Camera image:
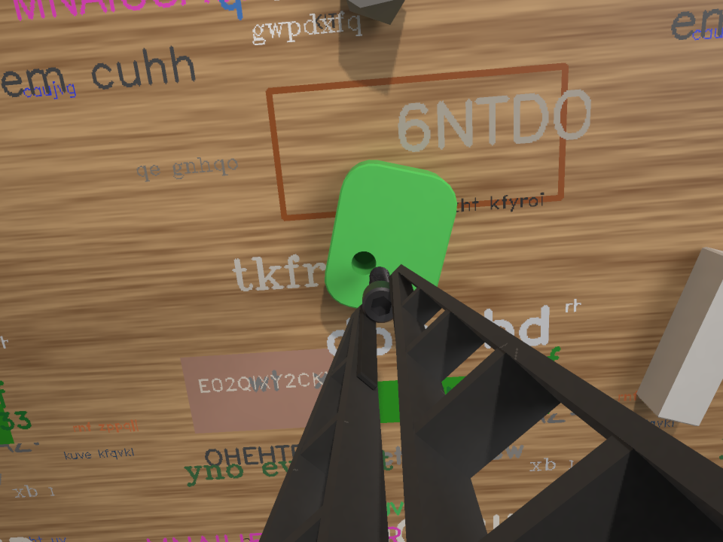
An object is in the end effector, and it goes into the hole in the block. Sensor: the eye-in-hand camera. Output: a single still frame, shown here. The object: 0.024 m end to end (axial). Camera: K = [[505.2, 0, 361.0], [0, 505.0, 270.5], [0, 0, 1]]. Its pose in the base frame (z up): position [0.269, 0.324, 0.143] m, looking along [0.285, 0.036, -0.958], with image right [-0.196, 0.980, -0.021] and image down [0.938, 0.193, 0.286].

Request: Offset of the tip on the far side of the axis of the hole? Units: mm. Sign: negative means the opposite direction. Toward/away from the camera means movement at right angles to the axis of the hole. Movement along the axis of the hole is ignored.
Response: 1.1
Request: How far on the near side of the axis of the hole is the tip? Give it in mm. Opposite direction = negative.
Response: -1.1
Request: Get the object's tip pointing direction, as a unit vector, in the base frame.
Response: [-0.01, 0.00, -1.00]
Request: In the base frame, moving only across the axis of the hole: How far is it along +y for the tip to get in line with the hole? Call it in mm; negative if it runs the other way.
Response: -4.8
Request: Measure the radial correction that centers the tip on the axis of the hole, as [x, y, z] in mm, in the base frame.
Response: [-0.1, -4.8, 0.0]
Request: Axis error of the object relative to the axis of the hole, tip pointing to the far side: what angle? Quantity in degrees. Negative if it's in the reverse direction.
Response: -0.4
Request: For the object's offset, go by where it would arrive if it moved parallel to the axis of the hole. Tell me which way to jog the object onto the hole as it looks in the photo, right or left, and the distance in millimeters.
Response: Left, 4.7 millimeters
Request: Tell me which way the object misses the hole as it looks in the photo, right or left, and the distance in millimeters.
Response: Right, 4.7 millimeters
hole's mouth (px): (363, 263)
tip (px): (379, 275)
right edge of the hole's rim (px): (376, 263)
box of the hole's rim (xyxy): [351, 251, 376, 275]
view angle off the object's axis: 17.6°
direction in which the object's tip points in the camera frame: [0.02, -0.29, 0.96]
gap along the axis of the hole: 9.6 mm
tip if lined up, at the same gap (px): (363, 272)
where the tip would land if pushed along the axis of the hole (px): (379, 266)
